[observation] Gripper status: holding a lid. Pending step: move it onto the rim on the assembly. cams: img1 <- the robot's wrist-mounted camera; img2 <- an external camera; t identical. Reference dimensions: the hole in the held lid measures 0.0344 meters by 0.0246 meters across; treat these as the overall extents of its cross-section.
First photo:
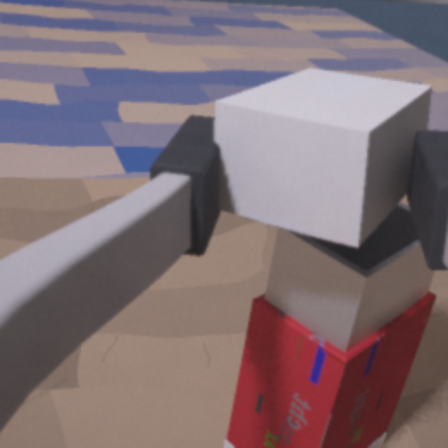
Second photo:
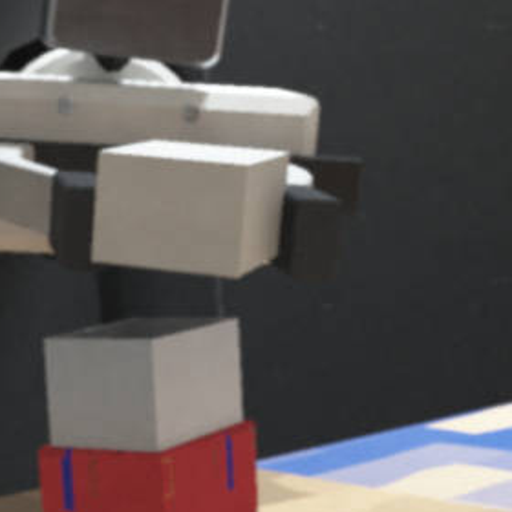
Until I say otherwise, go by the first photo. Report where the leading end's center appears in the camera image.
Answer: (326, 193)
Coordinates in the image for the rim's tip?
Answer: (368, 226)
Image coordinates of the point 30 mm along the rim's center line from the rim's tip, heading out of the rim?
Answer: (397, 106)
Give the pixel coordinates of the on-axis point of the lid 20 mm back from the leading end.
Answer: (333, 99)
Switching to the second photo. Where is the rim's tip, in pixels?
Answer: (143, 328)
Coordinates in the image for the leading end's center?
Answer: (189, 258)
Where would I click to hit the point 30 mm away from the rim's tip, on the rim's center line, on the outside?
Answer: (134, 173)
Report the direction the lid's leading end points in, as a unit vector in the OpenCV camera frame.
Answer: [-0.06, 0.97, 0.24]
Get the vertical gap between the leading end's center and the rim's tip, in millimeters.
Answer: 12 mm
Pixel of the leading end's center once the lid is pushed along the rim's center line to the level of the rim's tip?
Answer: (192, 319)
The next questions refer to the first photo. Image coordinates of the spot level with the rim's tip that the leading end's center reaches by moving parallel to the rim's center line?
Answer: (315, 243)
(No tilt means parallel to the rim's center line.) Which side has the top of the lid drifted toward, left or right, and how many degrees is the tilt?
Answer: Left, 7°
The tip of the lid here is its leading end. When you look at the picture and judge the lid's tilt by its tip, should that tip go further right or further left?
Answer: The tip should go further left.
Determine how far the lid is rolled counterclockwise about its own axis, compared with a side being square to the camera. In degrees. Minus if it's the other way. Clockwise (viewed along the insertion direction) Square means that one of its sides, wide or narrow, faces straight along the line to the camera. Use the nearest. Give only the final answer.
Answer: -23
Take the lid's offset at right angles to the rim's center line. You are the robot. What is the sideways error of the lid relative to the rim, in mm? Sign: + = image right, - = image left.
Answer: -10 mm
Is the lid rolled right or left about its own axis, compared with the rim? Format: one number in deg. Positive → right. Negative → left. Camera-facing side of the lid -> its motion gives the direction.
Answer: +15
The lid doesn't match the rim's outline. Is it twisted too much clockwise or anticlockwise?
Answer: anticlockwise
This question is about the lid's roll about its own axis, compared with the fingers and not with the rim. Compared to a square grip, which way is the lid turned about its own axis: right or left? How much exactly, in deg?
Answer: Left, 24°
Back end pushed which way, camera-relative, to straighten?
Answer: Toward the camera.
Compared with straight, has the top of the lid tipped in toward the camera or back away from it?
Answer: It has tipped 4 degrees back away from the camera.
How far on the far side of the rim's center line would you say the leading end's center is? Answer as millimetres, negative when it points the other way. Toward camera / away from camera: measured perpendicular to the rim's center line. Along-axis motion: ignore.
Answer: -12
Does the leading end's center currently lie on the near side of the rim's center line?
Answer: Yes
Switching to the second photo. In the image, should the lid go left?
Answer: Yes
